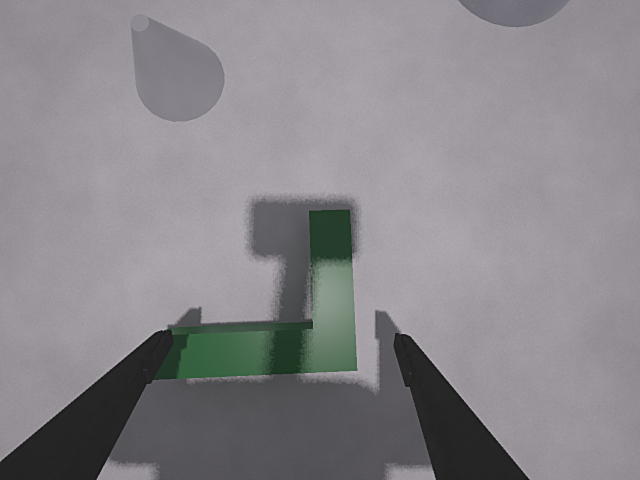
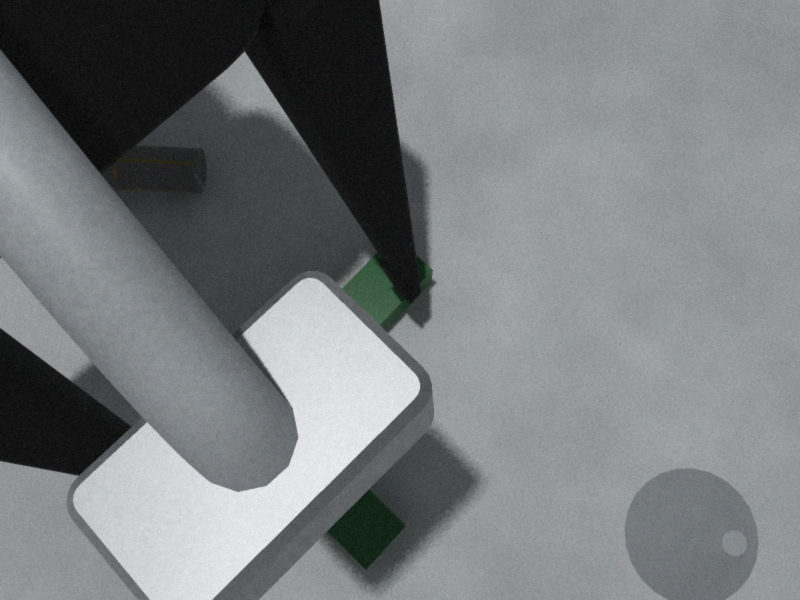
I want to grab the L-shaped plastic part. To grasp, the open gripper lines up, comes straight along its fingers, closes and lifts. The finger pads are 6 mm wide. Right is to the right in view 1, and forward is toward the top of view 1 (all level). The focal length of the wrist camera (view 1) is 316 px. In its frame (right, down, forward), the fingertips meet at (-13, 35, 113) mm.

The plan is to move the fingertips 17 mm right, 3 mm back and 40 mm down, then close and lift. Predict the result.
A finger hits the L-shaped plastic part on the way in.

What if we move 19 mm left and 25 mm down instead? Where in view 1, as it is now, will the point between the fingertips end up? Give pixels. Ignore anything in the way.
(246, 324)

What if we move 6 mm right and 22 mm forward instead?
(300, 275)

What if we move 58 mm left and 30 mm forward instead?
(124, 252)

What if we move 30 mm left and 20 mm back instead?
(197, 394)
